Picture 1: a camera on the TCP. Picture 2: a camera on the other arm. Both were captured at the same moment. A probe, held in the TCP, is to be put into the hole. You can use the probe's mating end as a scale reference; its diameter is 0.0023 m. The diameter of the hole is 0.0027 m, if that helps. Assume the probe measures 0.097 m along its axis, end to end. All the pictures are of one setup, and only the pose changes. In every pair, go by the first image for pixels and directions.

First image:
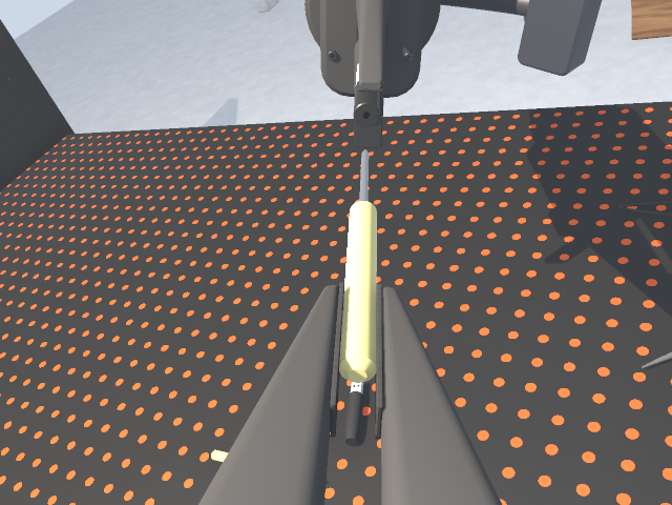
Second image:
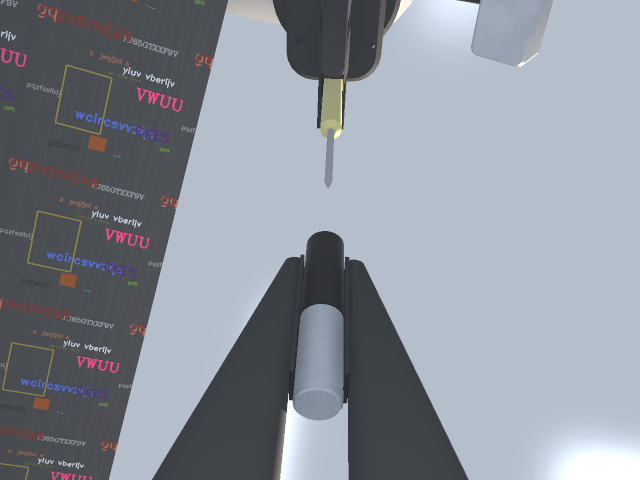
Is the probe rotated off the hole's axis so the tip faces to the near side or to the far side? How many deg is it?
0°

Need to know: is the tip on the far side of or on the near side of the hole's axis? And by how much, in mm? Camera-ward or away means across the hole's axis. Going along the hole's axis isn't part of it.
0.0 mm

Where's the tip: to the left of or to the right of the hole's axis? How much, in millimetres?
0.0 mm
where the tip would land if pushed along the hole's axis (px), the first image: (366, 115)
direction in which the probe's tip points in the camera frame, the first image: [0.05, -0.58, 0.82]

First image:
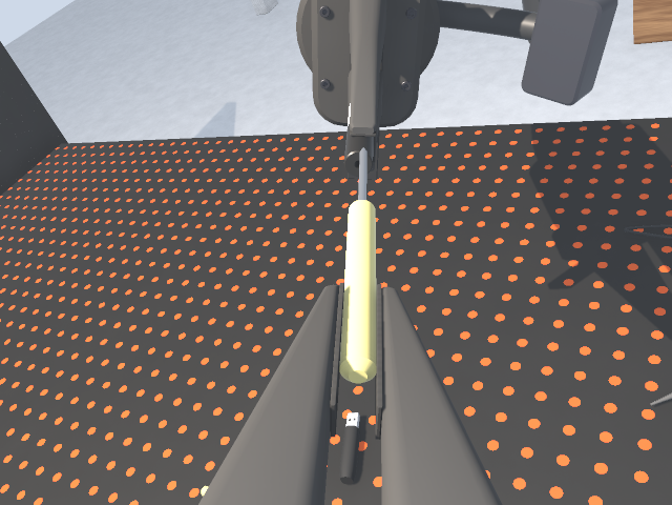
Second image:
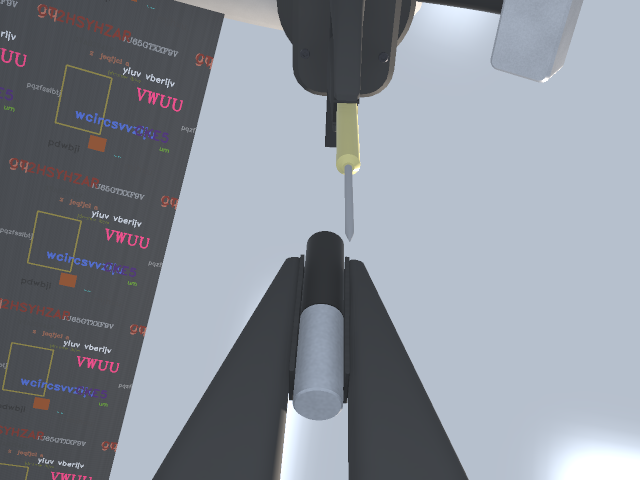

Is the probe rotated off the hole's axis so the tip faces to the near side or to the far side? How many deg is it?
0°

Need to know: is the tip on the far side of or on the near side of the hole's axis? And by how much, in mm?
6.0 mm to the near side

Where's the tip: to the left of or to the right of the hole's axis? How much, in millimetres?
1.4 mm right
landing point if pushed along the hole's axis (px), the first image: (363, 147)
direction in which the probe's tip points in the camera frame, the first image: [0.05, -0.58, 0.81]

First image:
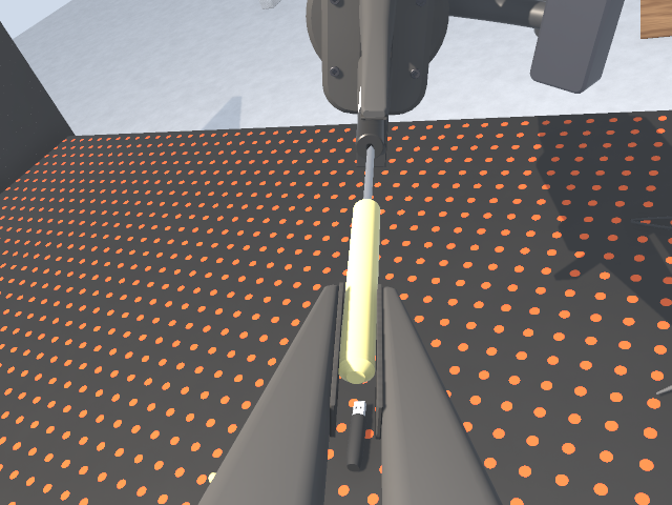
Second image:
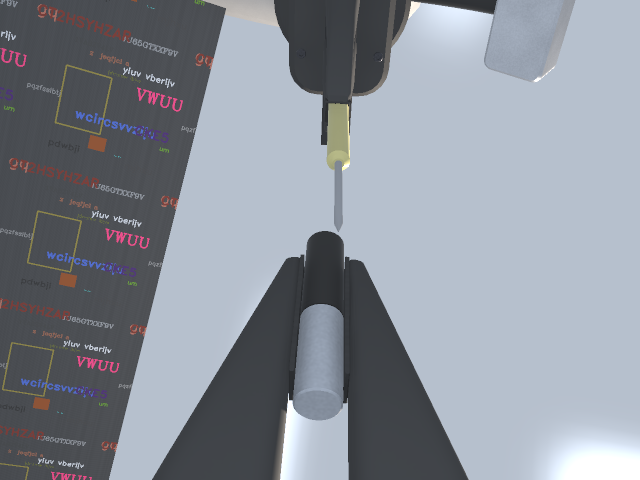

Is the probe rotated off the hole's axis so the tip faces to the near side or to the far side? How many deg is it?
1° to the near side

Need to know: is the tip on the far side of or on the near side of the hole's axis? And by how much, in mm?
3.1 mm to the near side

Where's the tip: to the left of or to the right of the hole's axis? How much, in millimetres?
0.5 mm right
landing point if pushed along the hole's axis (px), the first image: (371, 138)
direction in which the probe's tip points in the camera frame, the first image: [0.07, -0.59, 0.80]

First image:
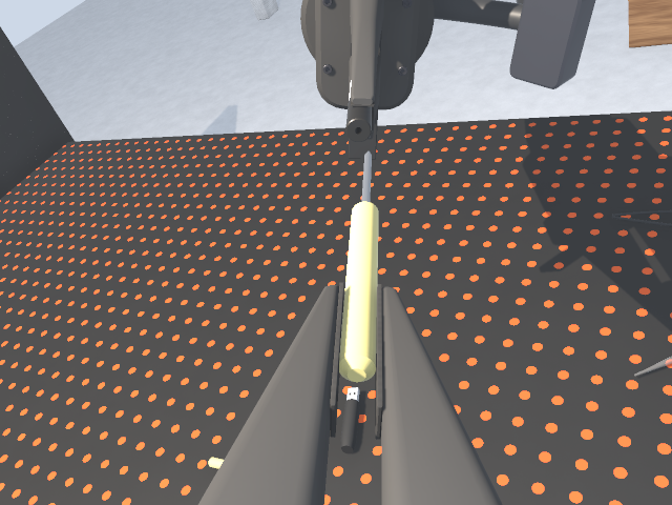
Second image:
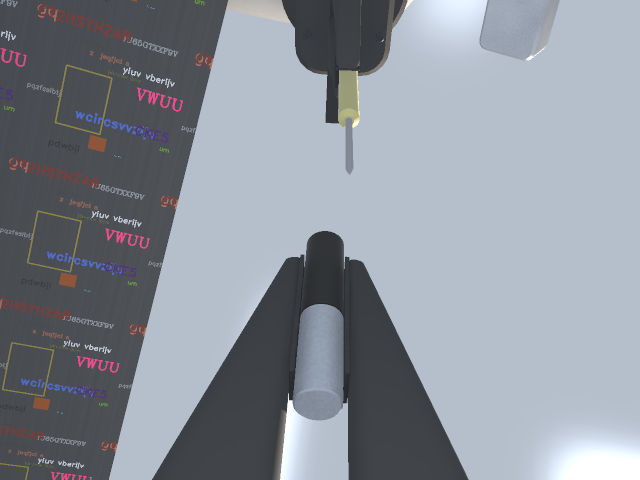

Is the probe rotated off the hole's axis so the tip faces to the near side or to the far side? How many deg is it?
0°

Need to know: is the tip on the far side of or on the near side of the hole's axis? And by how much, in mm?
5.9 mm to the near side

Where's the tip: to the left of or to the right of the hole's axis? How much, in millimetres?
3.6 mm right
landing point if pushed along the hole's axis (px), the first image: (369, 115)
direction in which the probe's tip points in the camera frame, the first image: [0.07, -0.57, 0.82]

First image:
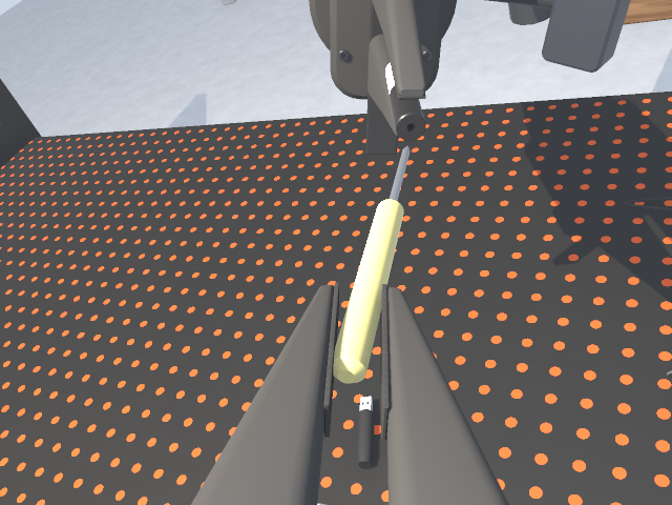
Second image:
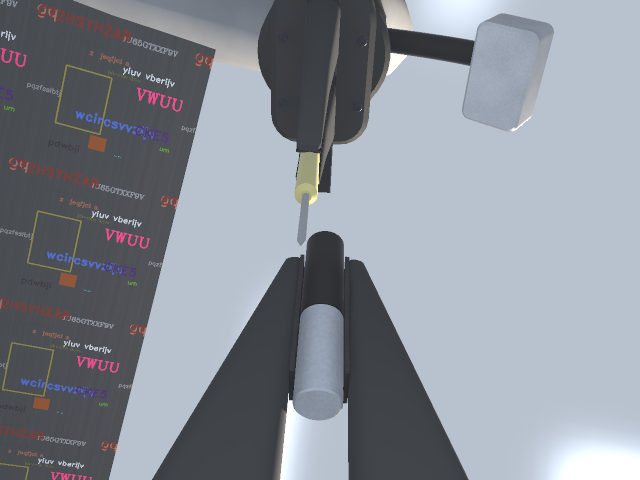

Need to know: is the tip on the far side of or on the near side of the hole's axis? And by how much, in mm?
5.7 mm to the far side

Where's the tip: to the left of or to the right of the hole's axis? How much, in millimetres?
2.2 mm left
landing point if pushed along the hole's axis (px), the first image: (407, 145)
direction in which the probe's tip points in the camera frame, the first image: [0.21, -0.59, 0.78]
